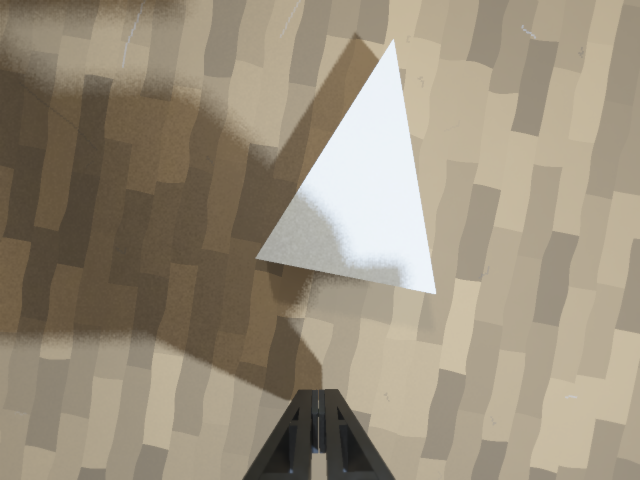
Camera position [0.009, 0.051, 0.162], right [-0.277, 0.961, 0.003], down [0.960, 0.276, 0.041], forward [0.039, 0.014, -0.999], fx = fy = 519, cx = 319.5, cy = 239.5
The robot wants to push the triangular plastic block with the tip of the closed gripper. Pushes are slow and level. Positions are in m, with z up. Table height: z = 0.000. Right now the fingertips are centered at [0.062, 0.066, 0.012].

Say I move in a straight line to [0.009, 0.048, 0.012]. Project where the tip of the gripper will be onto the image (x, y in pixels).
[310, 214]

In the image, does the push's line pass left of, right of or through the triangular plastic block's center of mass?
Left of it

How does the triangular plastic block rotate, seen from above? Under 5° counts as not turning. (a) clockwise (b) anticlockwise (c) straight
a
